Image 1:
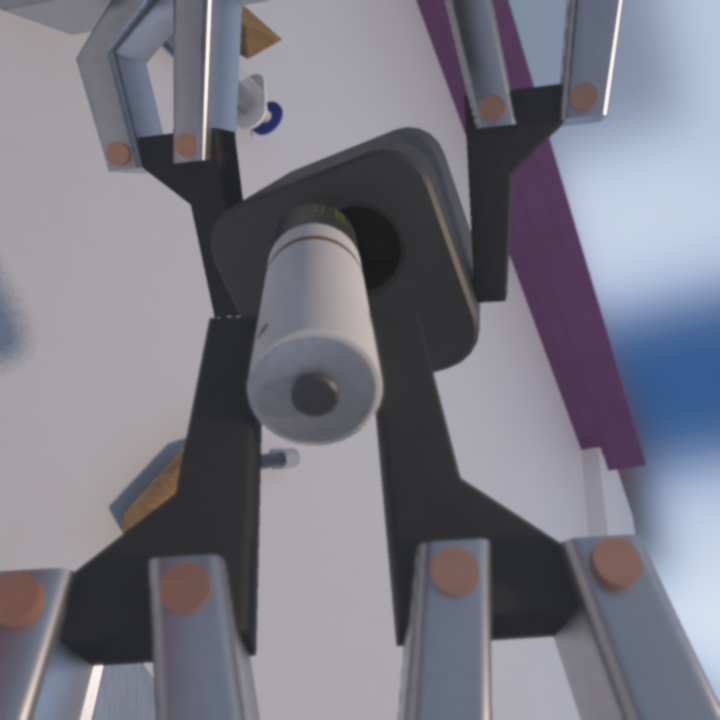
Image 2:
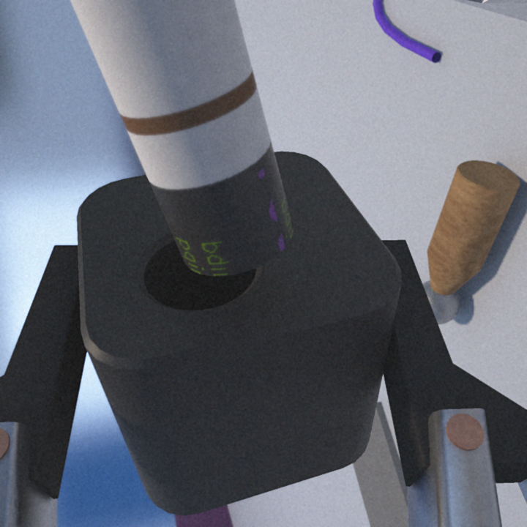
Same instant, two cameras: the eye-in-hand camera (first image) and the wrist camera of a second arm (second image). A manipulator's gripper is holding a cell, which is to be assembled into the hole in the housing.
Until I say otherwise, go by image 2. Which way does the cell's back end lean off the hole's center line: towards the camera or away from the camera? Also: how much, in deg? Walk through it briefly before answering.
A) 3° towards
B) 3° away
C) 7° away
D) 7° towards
If it were straight, the cell would be seen about 51° from end-on
It's seen about 58° from end-on
Its back end leans 58 - 51 = 7° away from the camera, so its tip points towards the camera
=> C

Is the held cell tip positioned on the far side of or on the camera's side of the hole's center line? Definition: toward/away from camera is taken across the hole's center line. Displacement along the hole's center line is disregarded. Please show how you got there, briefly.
Image 2: tip at (238, 241), hole at (199, 264)
Image 1: tip at (314, 244), hole at (356, 251)
Let g be the gap along the axis, d the offset away from image 2's camera, and s the offset to the right in image 2
s ≈ 5.4 mm
In image 2 it looks 2.0 mm out along the axis: 0.75 g + 0.66 d - 0.03 s = 2.0
In image 1 it looks -6.6 mm across the axis (right is positive): 0.72 d - 0.7 s = -6.6
Solving: g = 6.3 mm, d = -3.9 mm
=> camera's side

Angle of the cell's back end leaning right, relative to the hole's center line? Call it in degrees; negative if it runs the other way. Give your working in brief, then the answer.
Tip at (238, 241)
20 mm back along its center line: (184, 84)
If it were straight, that would be at (224, 84)
The difference has a component of 40.2 px left
At about 9.98 px/mm, that's 40.2 / 9.98 = 4.0 mm
Its back end leans asin(4.0 / 20) = 12° that way, so its tip points right
=> -12

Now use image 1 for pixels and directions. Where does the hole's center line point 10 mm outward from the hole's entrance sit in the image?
(346, 266)

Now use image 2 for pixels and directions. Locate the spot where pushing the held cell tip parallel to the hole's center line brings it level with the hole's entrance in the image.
(241, 278)

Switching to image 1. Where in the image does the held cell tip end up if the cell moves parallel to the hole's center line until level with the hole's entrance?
(322, 235)

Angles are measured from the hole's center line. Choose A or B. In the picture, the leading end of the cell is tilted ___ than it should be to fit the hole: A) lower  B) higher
B

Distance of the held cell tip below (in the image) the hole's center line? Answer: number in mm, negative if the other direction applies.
-2.6

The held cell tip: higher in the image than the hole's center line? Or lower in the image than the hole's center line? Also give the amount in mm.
higher, 2.6 mm
